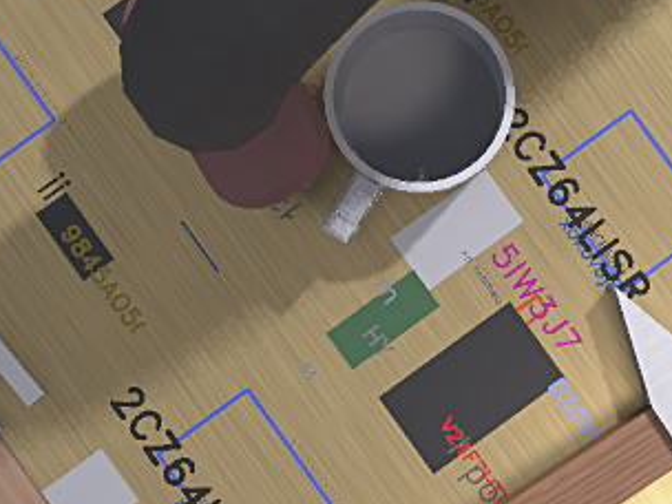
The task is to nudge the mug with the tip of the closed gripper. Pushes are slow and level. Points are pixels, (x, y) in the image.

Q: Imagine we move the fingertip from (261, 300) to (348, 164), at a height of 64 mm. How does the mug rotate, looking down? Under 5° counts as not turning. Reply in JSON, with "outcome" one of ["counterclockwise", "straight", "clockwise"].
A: {"outcome": "straight"}
